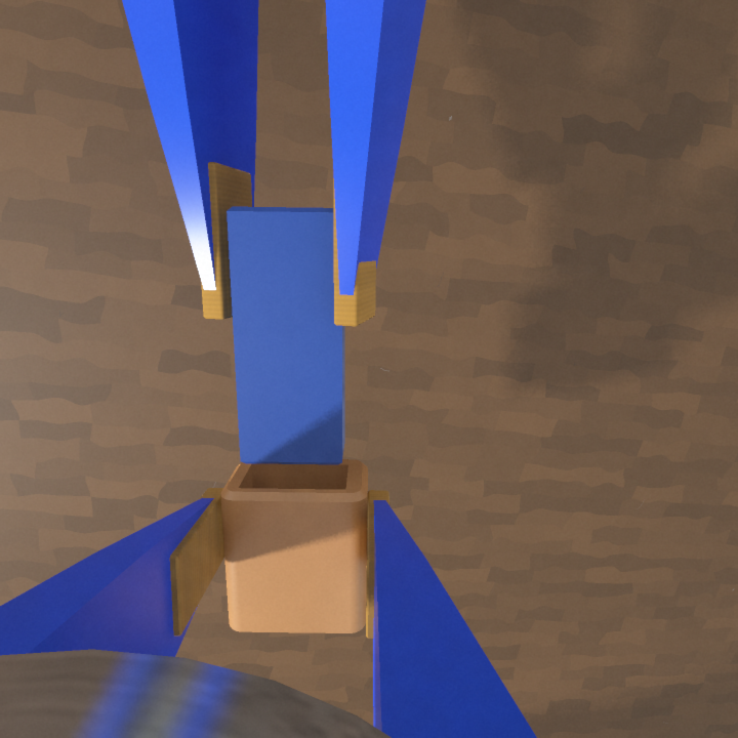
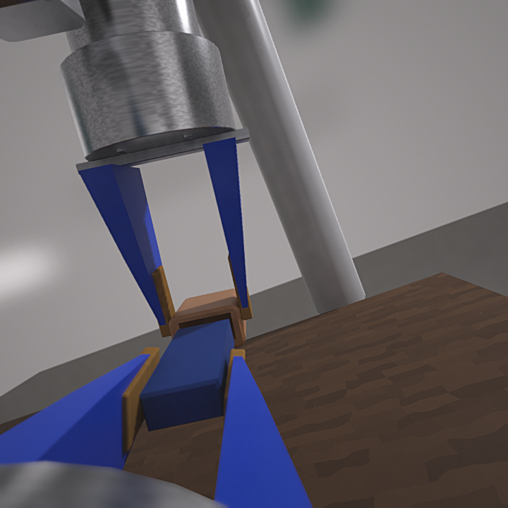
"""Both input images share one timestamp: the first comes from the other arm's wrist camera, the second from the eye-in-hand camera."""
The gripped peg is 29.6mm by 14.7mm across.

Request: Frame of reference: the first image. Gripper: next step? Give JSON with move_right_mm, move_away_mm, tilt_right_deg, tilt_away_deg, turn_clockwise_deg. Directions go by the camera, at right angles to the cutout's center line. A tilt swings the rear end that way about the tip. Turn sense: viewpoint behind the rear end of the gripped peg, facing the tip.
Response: {"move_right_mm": 0.2, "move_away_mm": -0.4, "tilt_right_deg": 0, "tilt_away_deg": 0, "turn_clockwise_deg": 0}
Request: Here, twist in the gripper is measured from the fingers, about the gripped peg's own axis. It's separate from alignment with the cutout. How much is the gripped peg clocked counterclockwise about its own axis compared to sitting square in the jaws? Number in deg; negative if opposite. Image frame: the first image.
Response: 14
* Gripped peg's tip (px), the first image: (295,455)
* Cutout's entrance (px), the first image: (296,475)
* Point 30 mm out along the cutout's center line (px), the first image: (293,382)
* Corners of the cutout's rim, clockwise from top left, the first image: (251,463), (348,465), (345,489), (238,488)
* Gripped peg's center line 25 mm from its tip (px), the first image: (293,376)
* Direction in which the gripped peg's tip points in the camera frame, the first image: [-0.01, 0.97, 0.24]
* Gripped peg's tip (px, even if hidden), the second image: (206,335)
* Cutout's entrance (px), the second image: (207,331)
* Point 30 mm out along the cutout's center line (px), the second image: (200,351)
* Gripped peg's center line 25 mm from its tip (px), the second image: (200,353)
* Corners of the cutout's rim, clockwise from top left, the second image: (178,323), (230,312), (236,338), (184,349)
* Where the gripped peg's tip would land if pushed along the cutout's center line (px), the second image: (207,331)
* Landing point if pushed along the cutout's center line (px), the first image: (295,475)
